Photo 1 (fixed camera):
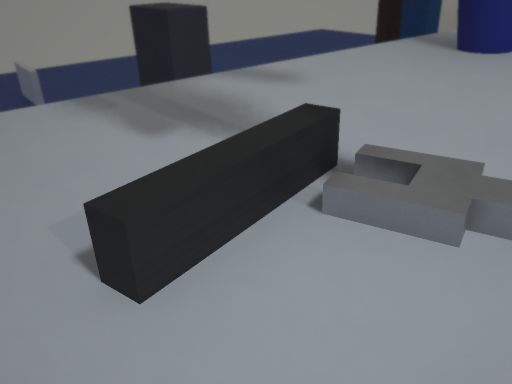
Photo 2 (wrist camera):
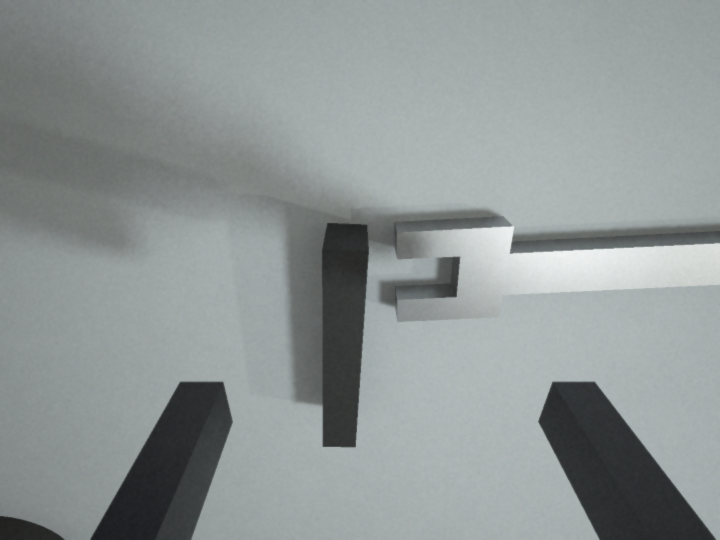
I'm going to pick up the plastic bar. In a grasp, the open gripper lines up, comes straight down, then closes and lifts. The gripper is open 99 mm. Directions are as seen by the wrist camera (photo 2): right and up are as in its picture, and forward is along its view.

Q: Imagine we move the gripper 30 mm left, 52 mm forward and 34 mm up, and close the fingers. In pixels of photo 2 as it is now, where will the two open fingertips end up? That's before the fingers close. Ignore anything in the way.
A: (204, 283) and (419, 284)

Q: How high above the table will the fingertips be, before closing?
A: 15 mm

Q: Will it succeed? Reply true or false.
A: true

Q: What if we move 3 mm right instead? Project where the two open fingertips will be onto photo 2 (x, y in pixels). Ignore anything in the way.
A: (239, 397) and (552, 397)

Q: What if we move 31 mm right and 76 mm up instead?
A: (329, 156) and (640, 158)
